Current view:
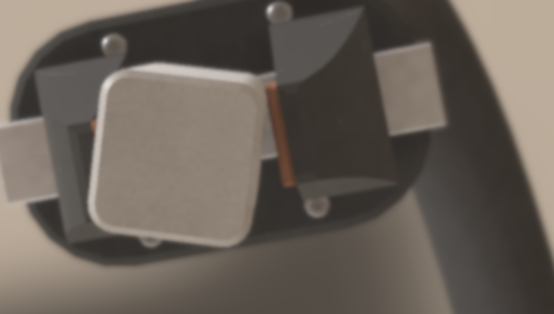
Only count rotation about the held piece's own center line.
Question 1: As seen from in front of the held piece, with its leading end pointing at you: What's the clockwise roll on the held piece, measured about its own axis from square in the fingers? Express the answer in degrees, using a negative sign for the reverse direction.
18
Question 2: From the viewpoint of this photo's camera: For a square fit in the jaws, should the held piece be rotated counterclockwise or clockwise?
Counterclockwise
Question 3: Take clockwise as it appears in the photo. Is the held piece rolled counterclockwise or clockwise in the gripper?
Clockwise
